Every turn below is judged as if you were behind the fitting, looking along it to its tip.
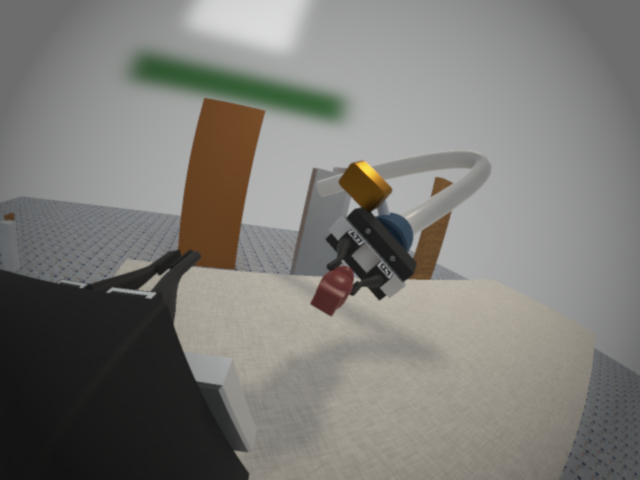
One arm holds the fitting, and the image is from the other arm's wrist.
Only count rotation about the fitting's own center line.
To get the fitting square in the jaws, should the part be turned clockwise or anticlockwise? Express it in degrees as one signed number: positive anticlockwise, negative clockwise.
19
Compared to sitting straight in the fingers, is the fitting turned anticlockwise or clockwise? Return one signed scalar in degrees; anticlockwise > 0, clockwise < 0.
-19
